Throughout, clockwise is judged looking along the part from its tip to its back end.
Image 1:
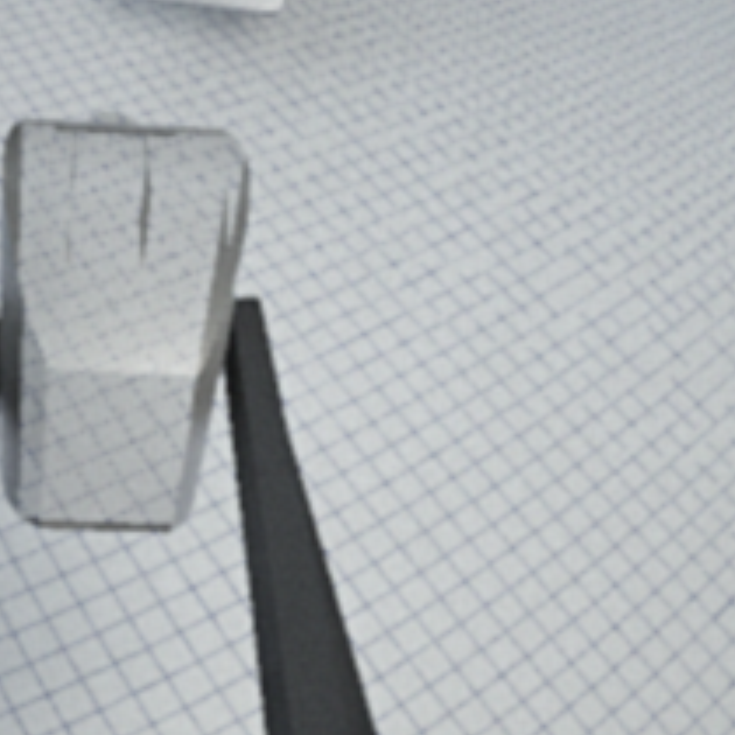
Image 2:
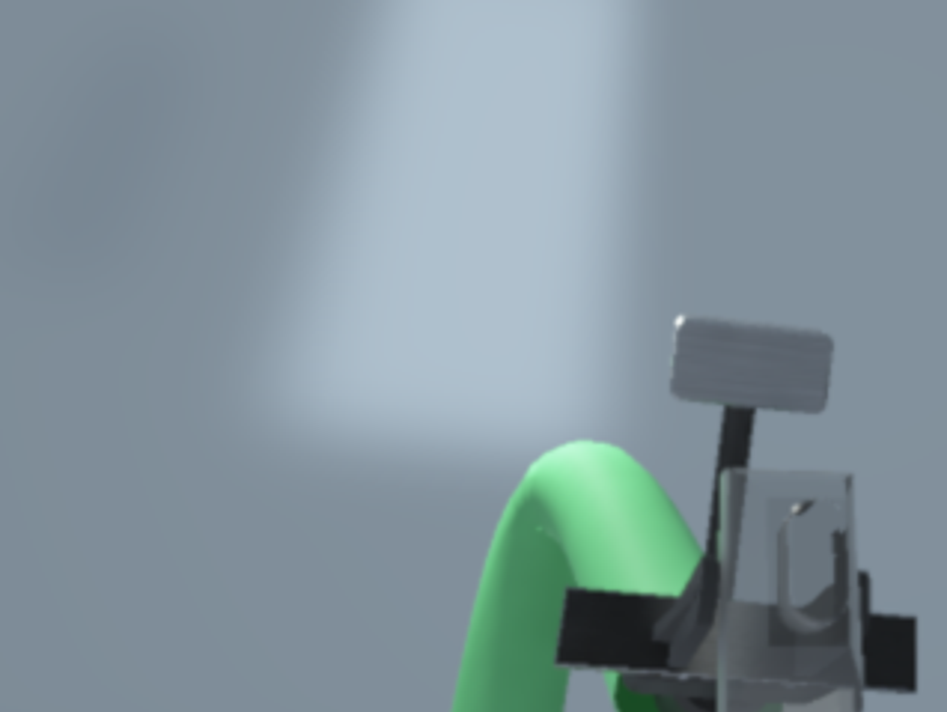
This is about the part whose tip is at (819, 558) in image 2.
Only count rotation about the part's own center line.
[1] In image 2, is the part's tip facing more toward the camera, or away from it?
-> Toward
